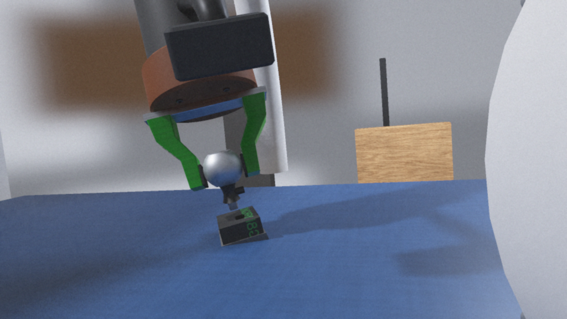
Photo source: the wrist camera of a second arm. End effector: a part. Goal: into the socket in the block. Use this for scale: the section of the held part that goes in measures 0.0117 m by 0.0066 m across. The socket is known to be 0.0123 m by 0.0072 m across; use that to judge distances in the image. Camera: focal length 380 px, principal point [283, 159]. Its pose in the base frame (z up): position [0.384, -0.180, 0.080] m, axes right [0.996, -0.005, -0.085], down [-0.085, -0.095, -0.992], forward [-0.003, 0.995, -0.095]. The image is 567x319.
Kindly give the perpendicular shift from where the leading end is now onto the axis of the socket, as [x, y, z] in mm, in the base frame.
[3.2, -3.7, 0.4]
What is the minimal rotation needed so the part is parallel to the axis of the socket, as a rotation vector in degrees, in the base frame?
[0, 0, 0]
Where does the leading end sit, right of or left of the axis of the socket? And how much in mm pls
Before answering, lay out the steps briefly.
Leading end at [233, 208], socket at [239, 217]
Gap along the axis ≈ 6.7 mm
Pushed straight in, it lands at [236, 216]
Its miss has a component of 3.5 px left
Scale that way ≈ 1.37 px/mm
Offset = 3.5 / 1.37 = 2.6 mm
Final answer: left, 2.6 mm
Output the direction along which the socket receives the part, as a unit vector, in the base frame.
[0.16, 0.03, -0.99]
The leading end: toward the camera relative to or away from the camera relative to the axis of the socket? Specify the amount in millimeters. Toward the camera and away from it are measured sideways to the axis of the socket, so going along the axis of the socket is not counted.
Unclear from this view: somewhere between 7.0 mm toward and 6.0 mm away. A closer look or another angle would help.
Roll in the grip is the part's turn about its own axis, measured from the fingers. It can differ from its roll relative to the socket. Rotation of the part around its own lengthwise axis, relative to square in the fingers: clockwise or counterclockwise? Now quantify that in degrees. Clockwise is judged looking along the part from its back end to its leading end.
Unclear from this view: somewhere between 18° clockwise and 12° counterclockwise. A closer look or another angle would help.
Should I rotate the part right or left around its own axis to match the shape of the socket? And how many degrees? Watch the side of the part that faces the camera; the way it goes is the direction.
Unclear from this view: probably between 17° left and 12° right. A closer look or another angle would help.
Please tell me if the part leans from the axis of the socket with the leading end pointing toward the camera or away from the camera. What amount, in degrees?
0°
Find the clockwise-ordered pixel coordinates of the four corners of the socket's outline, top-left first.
[234, 216], [243, 213], [245, 217], [235, 220]
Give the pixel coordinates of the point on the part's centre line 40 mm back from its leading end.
[219, 156]
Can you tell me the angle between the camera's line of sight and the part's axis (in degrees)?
78°
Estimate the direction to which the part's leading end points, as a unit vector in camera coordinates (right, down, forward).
[0.24, 0.96, 0.13]
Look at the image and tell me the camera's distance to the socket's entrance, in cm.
28.3 cm
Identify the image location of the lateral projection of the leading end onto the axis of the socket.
[237, 208]
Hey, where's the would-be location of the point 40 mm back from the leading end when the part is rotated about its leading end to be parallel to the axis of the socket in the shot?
[219, 156]
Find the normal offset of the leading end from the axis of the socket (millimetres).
4.9 mm
